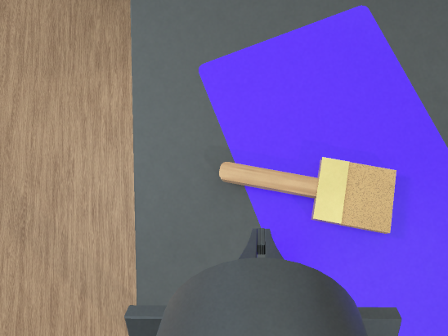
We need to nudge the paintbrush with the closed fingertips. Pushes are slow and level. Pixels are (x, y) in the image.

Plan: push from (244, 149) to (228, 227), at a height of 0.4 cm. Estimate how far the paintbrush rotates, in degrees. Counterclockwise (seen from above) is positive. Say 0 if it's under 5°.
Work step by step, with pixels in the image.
In the image, it goes mostly down.
The center of mass is at (324, 189).
The push's line passes left of the center of mass.
Pushing down, left of the center of mass, turns it counterclockwise.
Answer: 36
